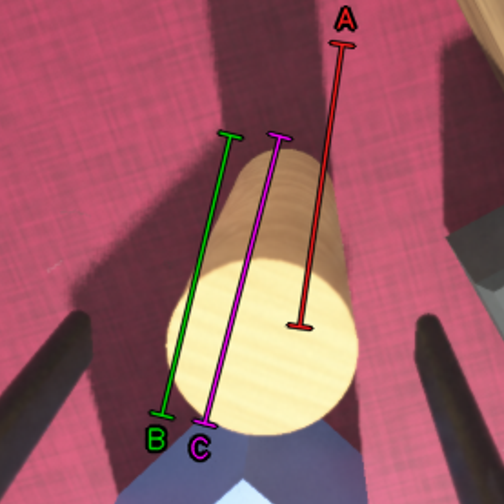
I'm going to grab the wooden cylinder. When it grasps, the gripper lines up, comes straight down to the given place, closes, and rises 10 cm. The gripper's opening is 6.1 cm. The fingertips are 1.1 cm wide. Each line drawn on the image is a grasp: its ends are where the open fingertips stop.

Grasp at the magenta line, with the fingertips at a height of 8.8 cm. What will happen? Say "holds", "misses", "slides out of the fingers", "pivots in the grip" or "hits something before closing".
holds
